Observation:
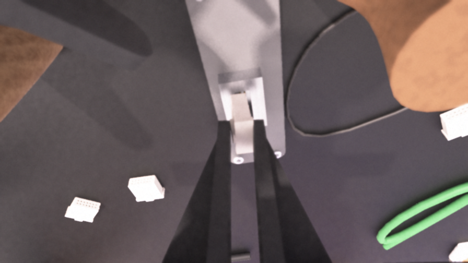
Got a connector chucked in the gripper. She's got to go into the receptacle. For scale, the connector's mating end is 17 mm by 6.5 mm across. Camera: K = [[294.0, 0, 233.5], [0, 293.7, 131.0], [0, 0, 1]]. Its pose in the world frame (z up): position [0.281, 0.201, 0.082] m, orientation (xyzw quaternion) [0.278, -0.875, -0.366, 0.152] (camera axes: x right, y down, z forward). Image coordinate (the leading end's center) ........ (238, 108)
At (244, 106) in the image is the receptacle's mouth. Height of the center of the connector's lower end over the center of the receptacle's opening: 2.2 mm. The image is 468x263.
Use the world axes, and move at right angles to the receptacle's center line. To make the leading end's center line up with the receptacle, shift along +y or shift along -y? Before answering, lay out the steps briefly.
Move right ≈ 2.8 mm, along [-0.73, -0.68, 0.00]
Move farther from the camera ≈ 1.1 mm, along [-0.68, 0.73, 0.00]
y: 2.8 × -0.68 + 1.1 × 0.73 = -1.1 mm
So: -y
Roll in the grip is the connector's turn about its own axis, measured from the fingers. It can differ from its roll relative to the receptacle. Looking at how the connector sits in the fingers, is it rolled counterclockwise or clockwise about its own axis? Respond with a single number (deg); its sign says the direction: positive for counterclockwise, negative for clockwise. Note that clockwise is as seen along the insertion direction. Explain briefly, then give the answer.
Across its leading end, its midline runs from (230, 109) to (245, 107)
Square in the fingers, that would run from (230, 109) to (245, 107)
So it's rolled about 0°
So: 0
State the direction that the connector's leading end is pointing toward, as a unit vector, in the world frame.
[0.05, 0.05, -1.00]
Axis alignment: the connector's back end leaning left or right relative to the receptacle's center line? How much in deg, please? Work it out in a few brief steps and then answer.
Leading end at (238, 108)
10 mm back along its center line: (241, 124)
If it were straight, that would be at (240, 125)
The difference has a component of 1.6 px right
At about 2.42 px/mm, that's 1.6 / 2.42 = 0.7 mm
Its back end leans asin(0.7 / 10) = 4° that way, so its leading end points left
So: right, 4°
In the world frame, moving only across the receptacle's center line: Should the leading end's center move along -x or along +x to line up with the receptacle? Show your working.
Move right ≈ 2.8 mm, along [-0.73, -0.68, 0.00]
Move farther from the camera ≈ 1.1 mm, along [-0.68, 0.73, 0.00]
x: 2.8 × -0.73 + 1.1 × -0.68 = -2.8 mm
So: -x
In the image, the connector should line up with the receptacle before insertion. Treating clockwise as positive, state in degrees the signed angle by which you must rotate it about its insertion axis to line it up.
-7°
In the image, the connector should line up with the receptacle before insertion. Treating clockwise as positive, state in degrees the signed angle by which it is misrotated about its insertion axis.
+7°
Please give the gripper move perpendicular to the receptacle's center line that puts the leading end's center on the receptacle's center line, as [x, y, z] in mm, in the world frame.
[-2.8, -1.2, 0.0]
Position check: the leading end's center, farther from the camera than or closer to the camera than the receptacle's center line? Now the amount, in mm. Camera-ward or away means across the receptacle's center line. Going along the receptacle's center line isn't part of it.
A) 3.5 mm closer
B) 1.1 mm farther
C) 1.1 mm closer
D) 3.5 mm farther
C
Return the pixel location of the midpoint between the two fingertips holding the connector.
(241, 124)
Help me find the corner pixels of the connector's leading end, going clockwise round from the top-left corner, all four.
(229, 94), (245, 92), (245, 121), (231, 123)
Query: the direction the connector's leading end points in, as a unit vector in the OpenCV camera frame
[-0.13, -0.71, 0.69]
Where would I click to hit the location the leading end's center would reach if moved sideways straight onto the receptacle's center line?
(244, 109)
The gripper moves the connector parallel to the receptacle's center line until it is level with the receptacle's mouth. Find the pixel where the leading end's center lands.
(237, 105)
